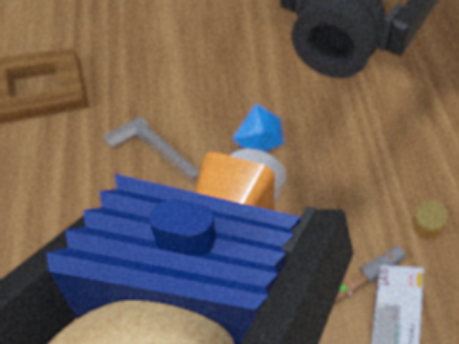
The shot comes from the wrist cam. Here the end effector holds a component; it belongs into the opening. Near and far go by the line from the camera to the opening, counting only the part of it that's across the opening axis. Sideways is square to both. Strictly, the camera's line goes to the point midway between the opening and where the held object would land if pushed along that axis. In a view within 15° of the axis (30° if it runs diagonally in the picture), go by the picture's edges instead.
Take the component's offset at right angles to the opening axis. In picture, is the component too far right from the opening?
No
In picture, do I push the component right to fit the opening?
Yes
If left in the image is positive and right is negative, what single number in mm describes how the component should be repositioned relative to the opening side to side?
-2.5 mm
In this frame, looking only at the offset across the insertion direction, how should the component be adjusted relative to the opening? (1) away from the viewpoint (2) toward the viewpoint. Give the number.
2
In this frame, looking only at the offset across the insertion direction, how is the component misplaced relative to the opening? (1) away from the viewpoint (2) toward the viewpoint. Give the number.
1
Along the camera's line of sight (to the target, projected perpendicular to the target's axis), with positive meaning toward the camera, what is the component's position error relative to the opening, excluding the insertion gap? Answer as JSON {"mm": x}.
{"mm": -9.0}
